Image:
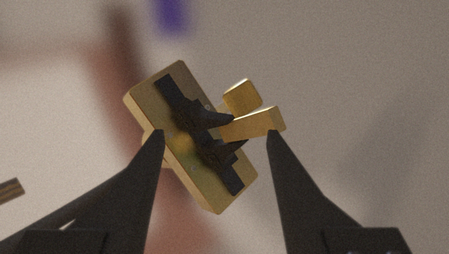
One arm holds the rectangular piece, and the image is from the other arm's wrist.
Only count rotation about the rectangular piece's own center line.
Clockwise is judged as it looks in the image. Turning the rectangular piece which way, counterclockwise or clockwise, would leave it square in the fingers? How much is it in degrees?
Counterclockwise, 13.4°
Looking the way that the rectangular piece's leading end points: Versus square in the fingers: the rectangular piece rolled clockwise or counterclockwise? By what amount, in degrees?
Counterclockwise, 13.4°
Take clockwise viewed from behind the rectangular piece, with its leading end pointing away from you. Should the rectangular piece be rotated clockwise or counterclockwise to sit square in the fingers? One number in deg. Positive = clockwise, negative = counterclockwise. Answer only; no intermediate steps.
+13.4
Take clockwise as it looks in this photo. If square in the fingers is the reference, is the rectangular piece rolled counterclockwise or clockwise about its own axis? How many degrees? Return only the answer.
Clockwise, 13.4°
